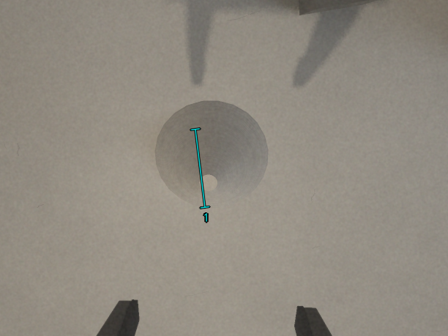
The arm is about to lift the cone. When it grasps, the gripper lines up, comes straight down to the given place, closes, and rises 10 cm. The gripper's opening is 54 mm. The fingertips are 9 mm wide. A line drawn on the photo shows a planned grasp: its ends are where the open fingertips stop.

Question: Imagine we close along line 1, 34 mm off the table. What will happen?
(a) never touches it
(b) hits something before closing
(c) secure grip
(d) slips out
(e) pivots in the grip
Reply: d
